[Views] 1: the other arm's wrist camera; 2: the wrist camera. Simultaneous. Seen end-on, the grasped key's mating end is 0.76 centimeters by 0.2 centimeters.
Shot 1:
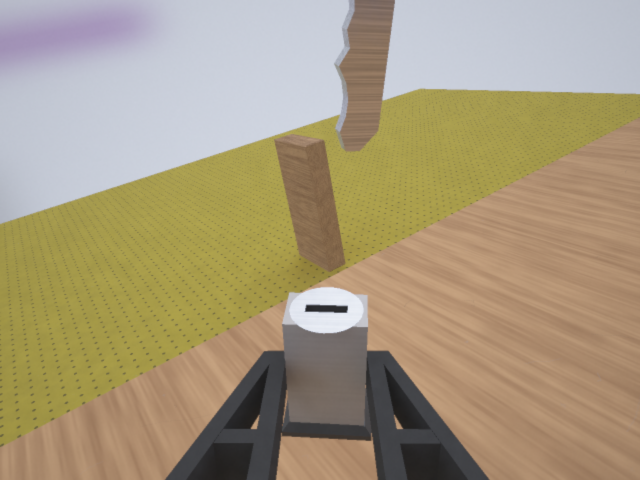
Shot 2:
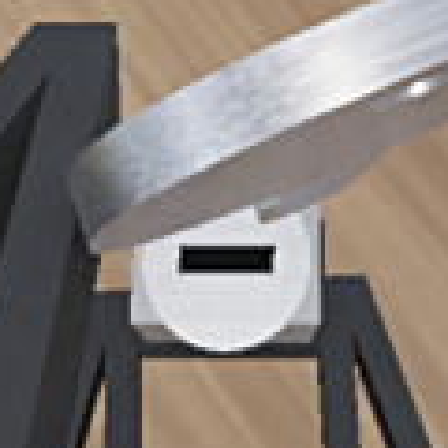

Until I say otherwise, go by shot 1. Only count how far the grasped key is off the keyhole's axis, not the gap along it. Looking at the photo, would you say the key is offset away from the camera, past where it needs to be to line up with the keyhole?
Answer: Yes
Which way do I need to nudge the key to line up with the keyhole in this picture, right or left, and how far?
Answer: Left, 4.1 mm
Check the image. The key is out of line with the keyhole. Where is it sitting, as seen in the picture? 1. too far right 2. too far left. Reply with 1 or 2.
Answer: 1
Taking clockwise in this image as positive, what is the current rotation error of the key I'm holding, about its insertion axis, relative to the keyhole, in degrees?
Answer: -23°
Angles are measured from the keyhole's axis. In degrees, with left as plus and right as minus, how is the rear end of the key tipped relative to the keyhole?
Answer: -5°
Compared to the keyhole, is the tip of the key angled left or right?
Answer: Left.
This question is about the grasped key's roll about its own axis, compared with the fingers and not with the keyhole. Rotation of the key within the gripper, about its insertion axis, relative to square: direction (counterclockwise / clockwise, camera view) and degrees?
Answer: counterclockwise, 23°
